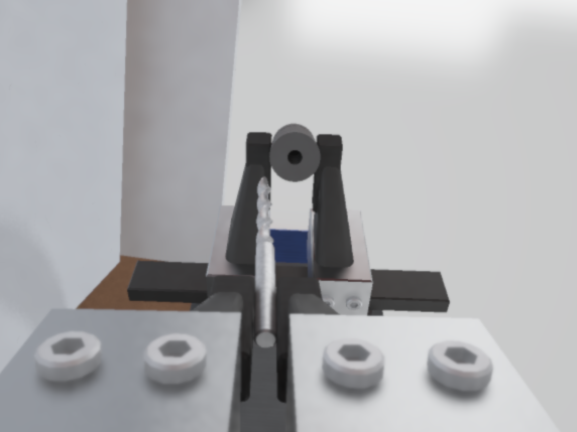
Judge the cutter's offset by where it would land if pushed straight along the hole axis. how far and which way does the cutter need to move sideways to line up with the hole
7.2 mm right
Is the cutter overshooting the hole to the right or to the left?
left
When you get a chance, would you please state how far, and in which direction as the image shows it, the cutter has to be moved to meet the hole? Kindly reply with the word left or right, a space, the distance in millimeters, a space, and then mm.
right 7.2 mm
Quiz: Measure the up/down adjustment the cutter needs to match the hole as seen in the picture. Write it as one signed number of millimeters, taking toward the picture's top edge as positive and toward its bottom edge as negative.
+6.3 mm
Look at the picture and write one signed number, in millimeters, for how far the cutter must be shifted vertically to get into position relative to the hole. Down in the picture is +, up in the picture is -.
-6.3 mm
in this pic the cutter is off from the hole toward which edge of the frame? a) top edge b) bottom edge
b
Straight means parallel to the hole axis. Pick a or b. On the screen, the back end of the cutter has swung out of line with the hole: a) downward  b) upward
a
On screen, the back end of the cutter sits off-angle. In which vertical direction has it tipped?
Down
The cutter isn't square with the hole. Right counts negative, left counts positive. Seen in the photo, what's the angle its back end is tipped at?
-2°
